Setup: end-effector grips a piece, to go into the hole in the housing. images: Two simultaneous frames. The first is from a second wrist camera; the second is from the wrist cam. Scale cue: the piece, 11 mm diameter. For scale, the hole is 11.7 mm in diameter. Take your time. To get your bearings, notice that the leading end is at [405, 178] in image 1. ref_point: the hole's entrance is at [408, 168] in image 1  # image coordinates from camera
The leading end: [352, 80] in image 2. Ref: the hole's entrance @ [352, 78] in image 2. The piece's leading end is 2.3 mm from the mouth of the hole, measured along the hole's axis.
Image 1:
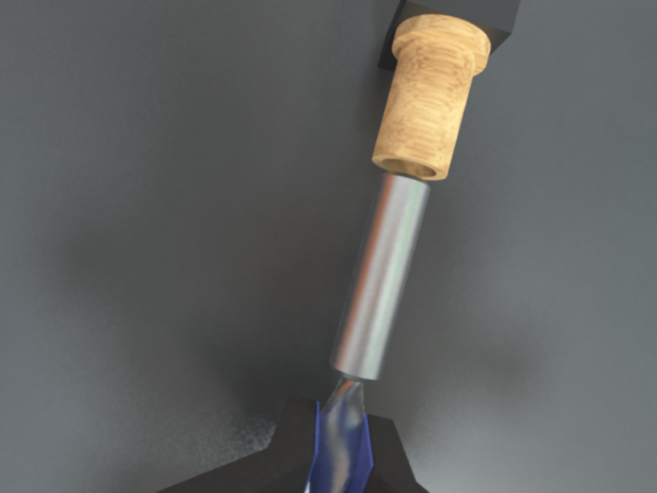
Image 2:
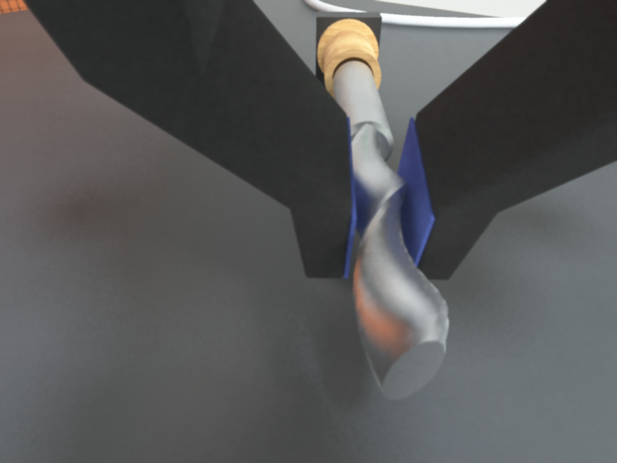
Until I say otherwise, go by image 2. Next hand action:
It's lined up and straight, so guide it straight in.
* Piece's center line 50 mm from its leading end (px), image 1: [343, 413]
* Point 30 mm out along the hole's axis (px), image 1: [371, 307]
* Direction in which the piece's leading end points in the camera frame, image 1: [0.26, -0.97, 0.03]
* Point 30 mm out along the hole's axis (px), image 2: [361, 121]
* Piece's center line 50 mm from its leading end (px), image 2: [371, 169]
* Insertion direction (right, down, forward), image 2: [0.02, -0.61, 0.79]
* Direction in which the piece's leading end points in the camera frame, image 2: [0.02, -0.61, 0.79]
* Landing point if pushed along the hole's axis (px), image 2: [352, 77]
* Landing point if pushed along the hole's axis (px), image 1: [408, 167]
